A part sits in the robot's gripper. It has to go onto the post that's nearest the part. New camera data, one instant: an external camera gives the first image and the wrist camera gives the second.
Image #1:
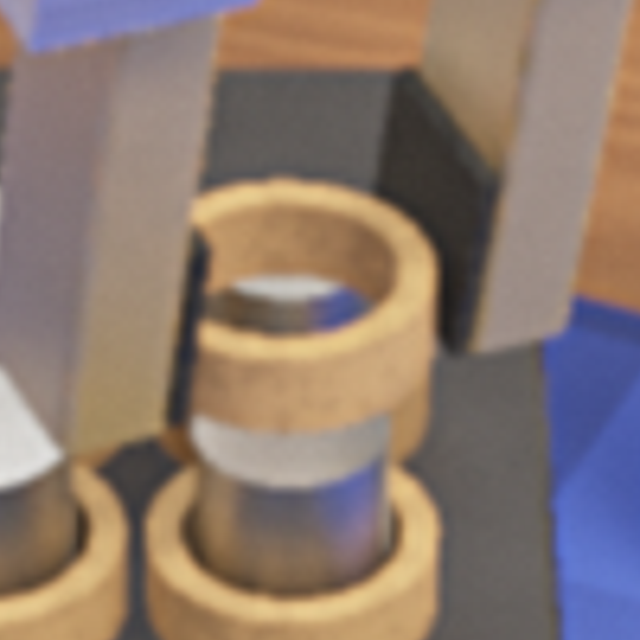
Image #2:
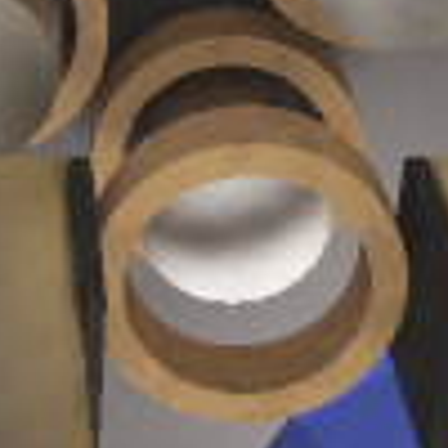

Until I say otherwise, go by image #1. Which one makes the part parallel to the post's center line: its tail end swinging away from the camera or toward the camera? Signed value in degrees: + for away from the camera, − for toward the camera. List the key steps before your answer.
If it were straight, the part would be seen about 53° from end-on
It's seen about 53° from end-on
Its tail end leans 53 - 53 = 0°
=> 0

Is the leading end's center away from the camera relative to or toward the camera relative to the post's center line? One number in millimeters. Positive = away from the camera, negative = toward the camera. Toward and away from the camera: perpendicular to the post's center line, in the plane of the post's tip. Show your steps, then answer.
Image #1: leading end at [284, 345], post at [291, 425]
Image #2: leading end at [240, 244], post at [234, 217]
Let g be the gap along the axis, d the offset away from image #1's camera, and s the offset to the right in image #1
s ≈ -0.7 mm
In image #1 it looks 7.5 mm out along the axis: 0.79 g + 0.61 d = 7.5
In image #2 it looks 2.5 mm out along the axis: 0.44 g - 0.7 d + 0.56 s = 2.5
Solving: g = 8.5 mm, d = 1.2 mm
=> +1.2

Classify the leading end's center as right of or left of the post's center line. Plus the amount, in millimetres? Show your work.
Leading end at [284, 345], post at [291, 425]
Gap along the axis ≈ 8.5 mm
Pushed straight on, it lands at [284, 418]
Its miss has a component of 7.0 px left
Scale that way ≈ 10.77 px/mm
Offset = 7.0 / 10.77 = 0.6 mm
=> 0.6 mm left
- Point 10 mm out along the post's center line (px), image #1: [291, 339]
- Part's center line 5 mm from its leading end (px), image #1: [284, 301]
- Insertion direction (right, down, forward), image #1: [-0.05, 0.78, 0.62]
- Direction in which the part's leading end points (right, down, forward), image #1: [-0.05, 0.78, 0.62]
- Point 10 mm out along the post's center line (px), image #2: [240, 265]
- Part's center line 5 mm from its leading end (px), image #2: [243, 269]
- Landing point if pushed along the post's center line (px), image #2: [235, 204]
